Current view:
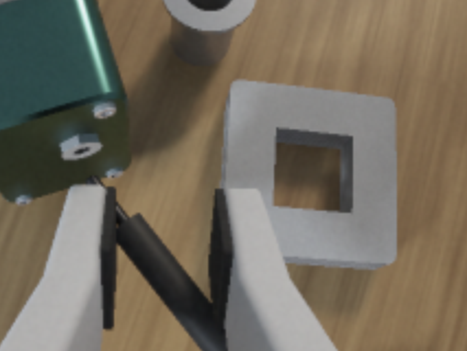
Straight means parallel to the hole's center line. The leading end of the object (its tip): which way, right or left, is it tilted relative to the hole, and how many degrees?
Left, 21°
